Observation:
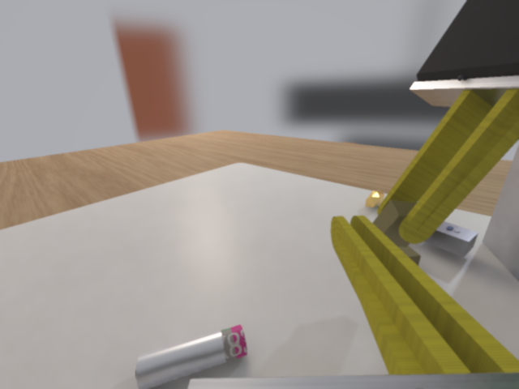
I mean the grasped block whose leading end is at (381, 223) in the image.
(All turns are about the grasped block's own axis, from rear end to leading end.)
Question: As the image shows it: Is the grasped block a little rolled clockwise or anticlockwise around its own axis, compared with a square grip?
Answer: Clockwise
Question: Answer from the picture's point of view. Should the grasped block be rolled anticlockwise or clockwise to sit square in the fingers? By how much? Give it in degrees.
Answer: Anticlockwise, 23°
